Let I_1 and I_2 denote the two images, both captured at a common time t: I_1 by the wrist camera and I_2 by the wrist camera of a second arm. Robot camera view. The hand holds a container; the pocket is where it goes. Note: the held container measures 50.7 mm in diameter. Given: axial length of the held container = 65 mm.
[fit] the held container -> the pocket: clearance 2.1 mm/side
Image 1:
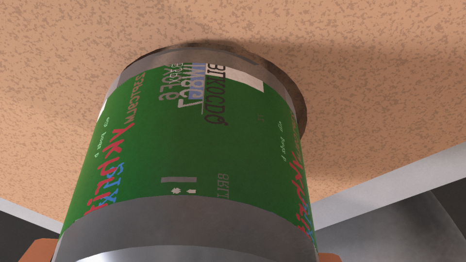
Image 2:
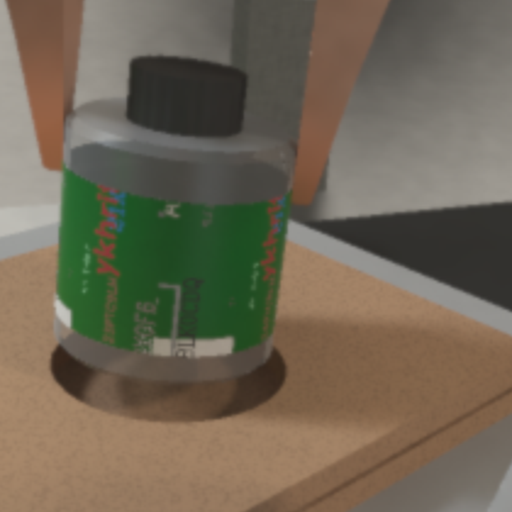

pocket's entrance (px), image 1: [208, 121]
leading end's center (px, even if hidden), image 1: [200, 122]
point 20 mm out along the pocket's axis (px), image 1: [201, 181]
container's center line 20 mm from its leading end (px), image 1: [196, 181]
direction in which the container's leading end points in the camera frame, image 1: [0.00, -0.71, 0.70]
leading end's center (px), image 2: [164, 343]
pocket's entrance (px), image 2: [170, 363]
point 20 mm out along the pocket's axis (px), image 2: [173, 285]
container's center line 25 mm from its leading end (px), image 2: [173, 243]
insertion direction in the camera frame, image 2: [-0.11, 0.88, 0.46]
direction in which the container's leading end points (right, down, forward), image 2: [-0.15, 0.91, 0.38]
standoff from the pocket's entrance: 3.3 mm
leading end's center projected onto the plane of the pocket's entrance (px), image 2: [163, 356]
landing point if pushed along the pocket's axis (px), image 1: [201, 113]

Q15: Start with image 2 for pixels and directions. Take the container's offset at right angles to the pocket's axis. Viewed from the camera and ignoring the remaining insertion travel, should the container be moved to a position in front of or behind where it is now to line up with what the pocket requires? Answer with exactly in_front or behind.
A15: in_front

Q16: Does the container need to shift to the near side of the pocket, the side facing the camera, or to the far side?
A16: near

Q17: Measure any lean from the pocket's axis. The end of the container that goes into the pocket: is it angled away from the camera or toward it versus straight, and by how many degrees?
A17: Toward the camera, 4°

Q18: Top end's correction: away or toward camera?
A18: toward

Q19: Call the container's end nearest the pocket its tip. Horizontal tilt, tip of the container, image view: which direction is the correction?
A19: Right

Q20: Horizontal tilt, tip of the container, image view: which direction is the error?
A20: Left
